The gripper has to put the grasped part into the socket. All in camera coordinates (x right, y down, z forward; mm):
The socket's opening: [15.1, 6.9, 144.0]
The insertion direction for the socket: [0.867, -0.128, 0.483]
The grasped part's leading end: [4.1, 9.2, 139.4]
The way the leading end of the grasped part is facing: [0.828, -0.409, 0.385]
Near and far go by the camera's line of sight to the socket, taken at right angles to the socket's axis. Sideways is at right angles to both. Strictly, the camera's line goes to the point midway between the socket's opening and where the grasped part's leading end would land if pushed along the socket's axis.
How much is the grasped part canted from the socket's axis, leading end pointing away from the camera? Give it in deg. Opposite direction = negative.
-6
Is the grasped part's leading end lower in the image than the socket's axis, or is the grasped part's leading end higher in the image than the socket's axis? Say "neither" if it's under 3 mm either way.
neither
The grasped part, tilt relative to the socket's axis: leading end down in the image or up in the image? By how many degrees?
Up, 16 degrees
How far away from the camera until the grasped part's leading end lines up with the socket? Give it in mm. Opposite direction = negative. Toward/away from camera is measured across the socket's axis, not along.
-1.4
